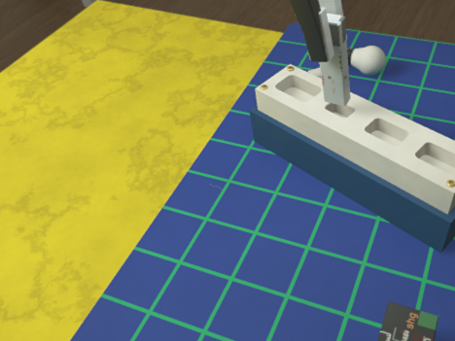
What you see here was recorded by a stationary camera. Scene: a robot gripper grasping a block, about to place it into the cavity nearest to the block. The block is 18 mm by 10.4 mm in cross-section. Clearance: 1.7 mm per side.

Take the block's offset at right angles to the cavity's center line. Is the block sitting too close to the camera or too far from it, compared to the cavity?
Too close
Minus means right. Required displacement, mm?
-2 mm
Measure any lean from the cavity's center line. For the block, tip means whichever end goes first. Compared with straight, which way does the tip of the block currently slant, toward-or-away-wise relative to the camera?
Away from the camera
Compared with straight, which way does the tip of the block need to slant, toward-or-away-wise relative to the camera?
Toward the camera
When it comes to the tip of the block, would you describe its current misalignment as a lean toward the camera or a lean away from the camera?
Away
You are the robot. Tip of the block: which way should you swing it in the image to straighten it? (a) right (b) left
b
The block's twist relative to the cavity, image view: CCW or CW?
CCW
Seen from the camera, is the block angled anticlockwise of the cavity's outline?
Yes
